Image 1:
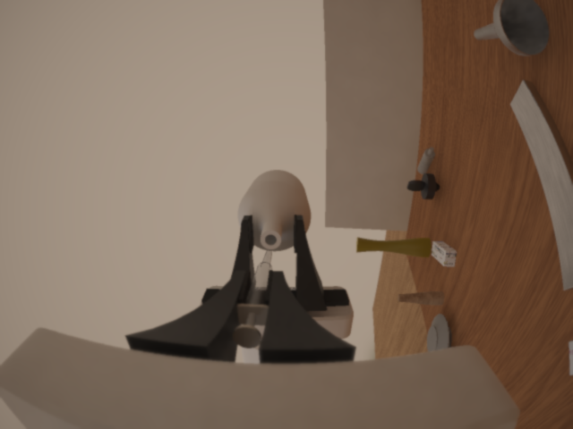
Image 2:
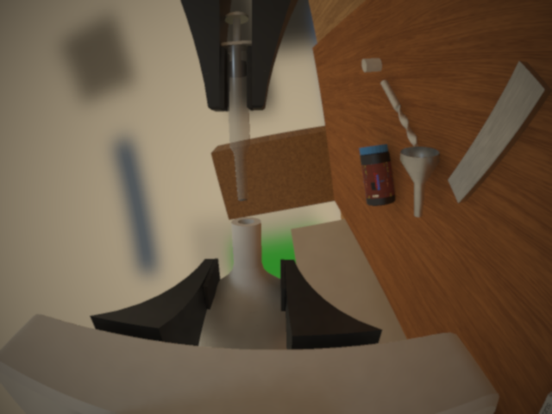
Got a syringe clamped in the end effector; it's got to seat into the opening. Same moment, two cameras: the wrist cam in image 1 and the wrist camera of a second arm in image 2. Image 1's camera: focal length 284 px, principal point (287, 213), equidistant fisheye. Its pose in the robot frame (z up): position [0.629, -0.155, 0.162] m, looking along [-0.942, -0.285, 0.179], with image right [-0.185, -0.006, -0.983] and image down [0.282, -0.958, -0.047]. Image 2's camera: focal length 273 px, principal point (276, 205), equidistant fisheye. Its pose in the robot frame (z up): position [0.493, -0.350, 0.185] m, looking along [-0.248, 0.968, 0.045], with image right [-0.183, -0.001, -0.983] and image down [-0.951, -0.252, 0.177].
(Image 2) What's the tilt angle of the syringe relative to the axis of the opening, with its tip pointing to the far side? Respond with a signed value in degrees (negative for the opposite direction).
-2
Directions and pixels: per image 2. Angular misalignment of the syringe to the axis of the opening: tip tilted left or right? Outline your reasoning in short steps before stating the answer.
Tip at (243, 199)
50 mm back along its center line: (237, 87)
If it were straight, that would be at (241, 86)
The difference has a component of 3.8 px left
At about 2.31 px/mm, that's 3.8 / 2.31 = 1.6 mm
Its rear end leans asin(1.6 / 50) = 2° that way, so its tip points right
So: right
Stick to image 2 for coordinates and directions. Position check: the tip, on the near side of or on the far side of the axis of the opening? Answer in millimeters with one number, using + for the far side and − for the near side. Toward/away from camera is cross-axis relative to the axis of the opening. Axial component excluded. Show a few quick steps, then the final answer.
Image 2: tip at (243, 199), opening at (246, 221)
Image 1: tip at (269, 253), opening at (270, 239)
Let g be the gap along the axis, d the offset away from image 2's camera, and s the offset to the right in image 2
s ≈ -1.1 mm
In image 2 it looks 9.7 mm out along the axis: 0.95 g + 0.31 d = 9.7
In image 1 it looks 8.6 mm out along the axis: 0.38 g - 0.89 d - 0.26 s = 8.6
Solving: g = 11.6 mm, d = -4.4 mm
So: -4.4
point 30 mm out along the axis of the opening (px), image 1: (267, 259)
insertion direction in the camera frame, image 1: [0.00, -0.29, 0.96]
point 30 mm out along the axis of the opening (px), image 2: (244, 157)
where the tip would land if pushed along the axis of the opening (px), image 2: (243, 224)
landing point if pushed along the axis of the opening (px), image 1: (270, 246)
